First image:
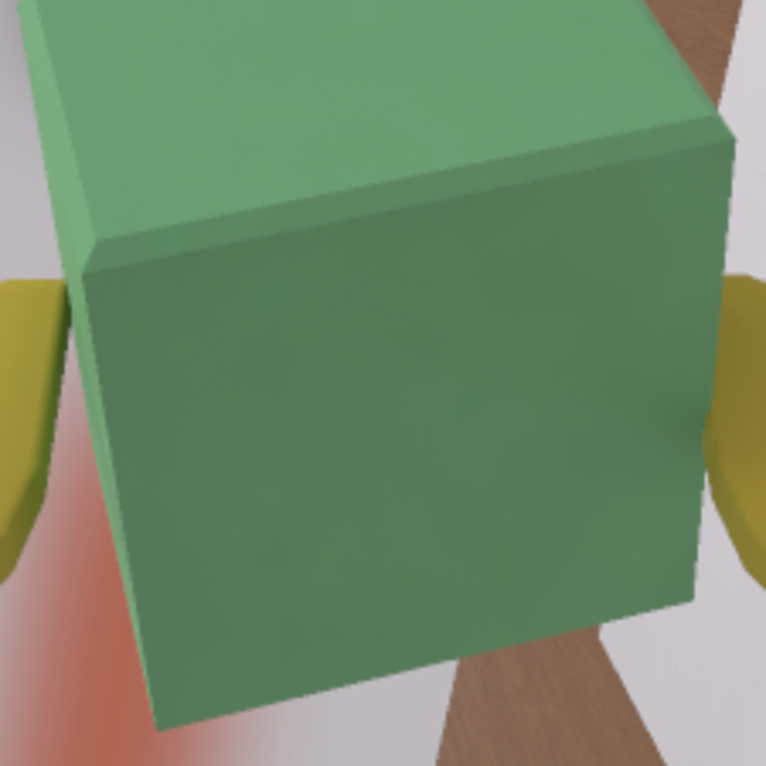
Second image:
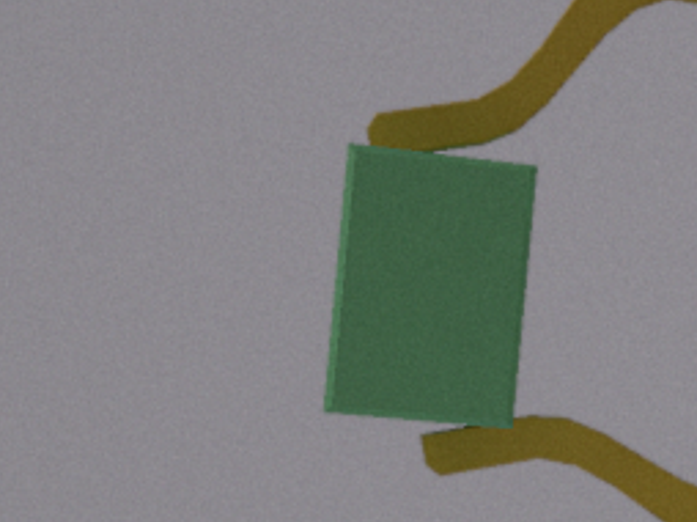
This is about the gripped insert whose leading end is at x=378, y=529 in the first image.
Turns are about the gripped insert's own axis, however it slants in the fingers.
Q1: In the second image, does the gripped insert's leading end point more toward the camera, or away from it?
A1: toward
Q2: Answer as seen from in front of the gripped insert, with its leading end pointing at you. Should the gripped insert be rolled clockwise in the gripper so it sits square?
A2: no
